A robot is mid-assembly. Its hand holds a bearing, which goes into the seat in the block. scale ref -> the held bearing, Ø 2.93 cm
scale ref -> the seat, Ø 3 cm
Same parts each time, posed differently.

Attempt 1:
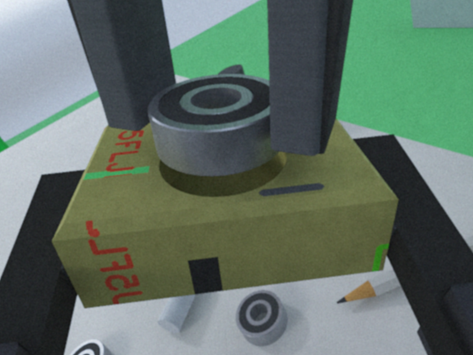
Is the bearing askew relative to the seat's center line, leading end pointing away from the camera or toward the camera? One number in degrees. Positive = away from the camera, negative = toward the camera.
0

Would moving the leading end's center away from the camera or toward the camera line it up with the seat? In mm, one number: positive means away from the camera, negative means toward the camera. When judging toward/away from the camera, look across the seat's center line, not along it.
0.0

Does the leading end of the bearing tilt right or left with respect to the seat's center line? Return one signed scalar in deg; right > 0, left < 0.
0
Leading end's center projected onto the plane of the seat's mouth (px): [222, 156]

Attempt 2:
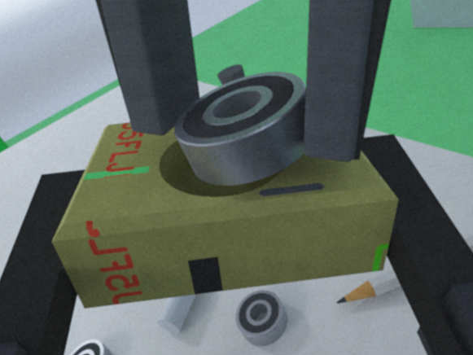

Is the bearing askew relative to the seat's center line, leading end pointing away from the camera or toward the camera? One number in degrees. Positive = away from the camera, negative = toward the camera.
-1

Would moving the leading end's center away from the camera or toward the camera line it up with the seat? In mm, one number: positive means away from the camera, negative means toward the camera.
1.6

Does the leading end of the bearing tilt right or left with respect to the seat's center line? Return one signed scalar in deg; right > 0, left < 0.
16
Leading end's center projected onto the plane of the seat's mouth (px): [252, 157]

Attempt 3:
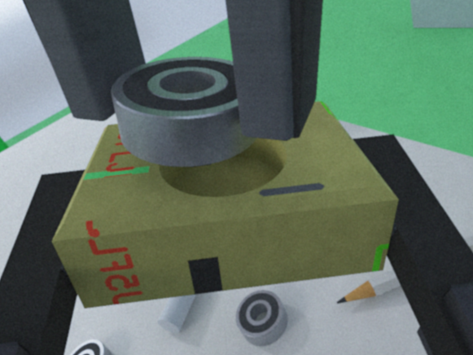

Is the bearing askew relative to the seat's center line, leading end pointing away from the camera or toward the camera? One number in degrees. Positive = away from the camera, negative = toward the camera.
3

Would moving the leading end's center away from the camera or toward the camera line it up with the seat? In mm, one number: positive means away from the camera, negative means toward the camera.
2.8

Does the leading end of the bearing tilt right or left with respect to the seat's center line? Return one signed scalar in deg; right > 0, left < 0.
-4
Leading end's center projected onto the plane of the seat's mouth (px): [197, 166]

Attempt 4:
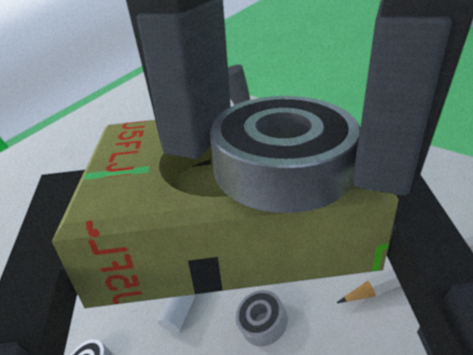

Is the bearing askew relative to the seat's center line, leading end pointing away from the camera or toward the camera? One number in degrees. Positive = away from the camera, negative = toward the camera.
0

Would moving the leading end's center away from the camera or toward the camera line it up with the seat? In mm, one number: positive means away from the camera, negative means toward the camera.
8.0

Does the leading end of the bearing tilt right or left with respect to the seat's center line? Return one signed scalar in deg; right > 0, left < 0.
-1
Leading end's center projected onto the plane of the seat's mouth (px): [282, 172]

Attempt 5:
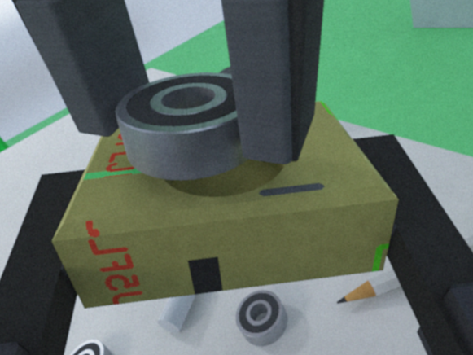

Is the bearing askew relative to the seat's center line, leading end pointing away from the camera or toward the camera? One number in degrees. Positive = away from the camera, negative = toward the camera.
0

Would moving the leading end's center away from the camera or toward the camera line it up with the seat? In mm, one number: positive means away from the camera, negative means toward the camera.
2.7

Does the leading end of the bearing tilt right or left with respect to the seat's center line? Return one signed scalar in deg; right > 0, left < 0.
0
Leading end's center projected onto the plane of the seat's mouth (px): [198, 165]

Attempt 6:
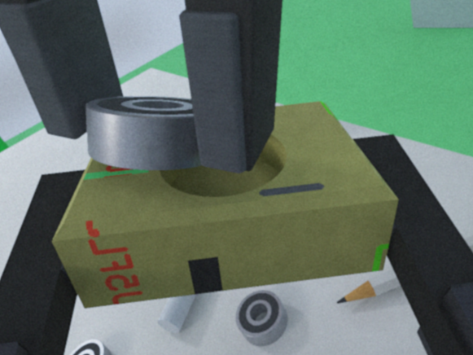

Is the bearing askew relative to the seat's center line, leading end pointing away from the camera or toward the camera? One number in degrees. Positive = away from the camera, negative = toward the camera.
-15

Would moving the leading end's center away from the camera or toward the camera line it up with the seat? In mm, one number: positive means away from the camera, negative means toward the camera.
0.2

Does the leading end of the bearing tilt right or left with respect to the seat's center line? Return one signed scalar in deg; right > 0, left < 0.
-11
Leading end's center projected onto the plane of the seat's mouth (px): [162, 166]

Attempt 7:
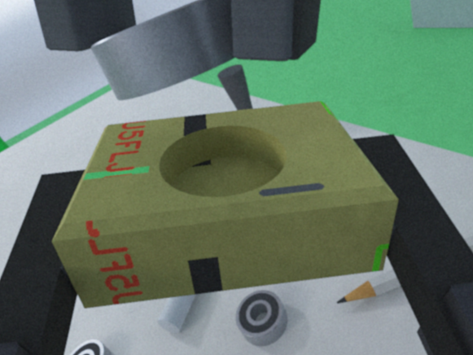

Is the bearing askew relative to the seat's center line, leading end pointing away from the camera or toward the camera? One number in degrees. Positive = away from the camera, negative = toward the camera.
-11

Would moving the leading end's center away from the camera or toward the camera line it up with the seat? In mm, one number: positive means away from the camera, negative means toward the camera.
3.5

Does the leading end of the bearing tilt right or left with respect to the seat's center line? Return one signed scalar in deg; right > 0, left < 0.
15
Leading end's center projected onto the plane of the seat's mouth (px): [202, 166]

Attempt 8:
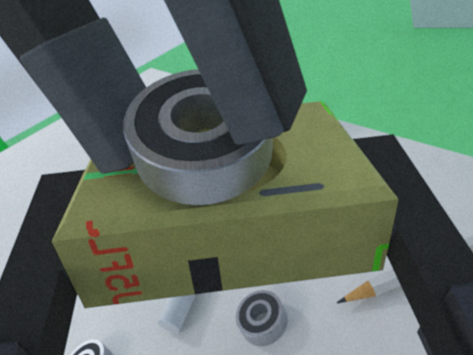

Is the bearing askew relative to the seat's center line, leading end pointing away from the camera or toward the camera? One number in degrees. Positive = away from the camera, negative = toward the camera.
16

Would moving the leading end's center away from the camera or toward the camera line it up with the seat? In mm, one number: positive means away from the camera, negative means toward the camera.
5.0

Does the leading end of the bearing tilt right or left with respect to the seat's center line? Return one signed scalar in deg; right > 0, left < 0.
0
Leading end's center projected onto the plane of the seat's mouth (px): [207, 170]
